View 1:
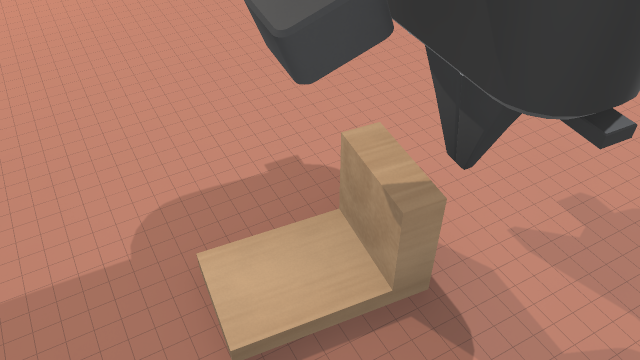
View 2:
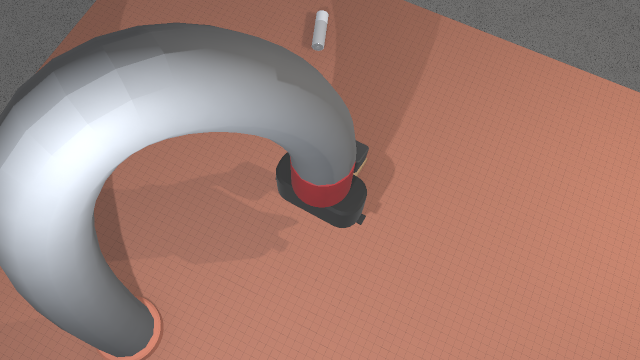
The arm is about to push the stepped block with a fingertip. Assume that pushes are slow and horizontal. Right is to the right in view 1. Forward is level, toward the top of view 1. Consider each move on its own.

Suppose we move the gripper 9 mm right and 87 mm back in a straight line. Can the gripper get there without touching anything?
Yes

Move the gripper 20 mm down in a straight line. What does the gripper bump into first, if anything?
Nothing

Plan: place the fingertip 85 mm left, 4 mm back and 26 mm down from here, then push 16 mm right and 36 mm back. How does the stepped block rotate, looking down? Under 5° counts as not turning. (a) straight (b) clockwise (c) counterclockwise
c

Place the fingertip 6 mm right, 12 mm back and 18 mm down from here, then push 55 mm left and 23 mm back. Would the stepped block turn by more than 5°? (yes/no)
no

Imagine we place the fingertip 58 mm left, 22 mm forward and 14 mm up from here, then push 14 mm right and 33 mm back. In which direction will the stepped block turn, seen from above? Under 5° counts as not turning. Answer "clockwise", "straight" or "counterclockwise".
clockwise

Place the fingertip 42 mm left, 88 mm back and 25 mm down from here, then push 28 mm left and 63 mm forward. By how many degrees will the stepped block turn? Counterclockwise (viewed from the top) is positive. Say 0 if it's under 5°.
-46
